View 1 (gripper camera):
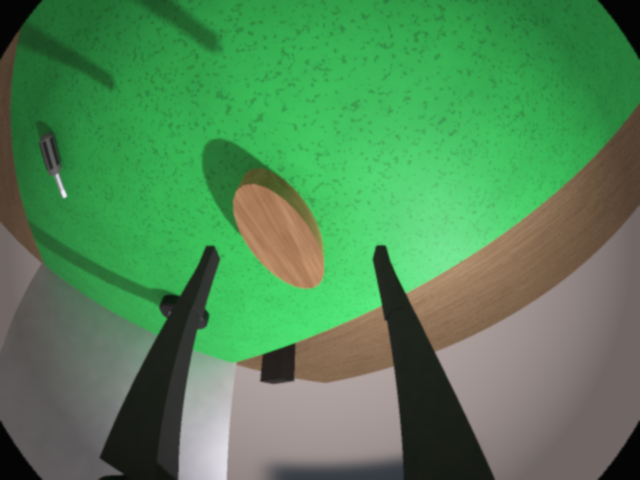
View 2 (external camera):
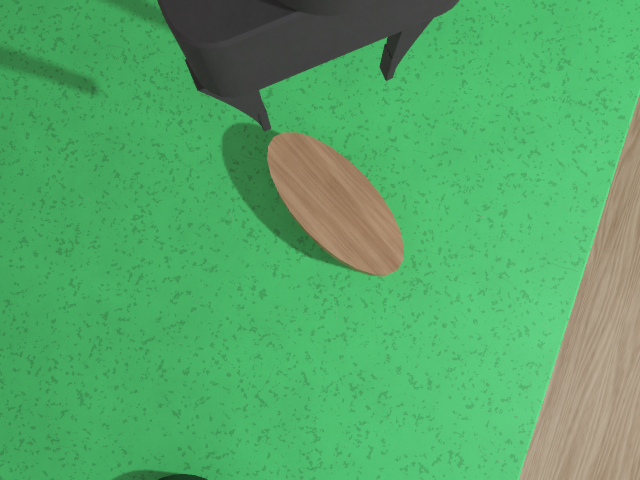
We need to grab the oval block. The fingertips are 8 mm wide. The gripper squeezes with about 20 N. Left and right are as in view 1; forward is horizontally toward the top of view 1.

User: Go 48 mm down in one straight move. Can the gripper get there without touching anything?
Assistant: Yes.
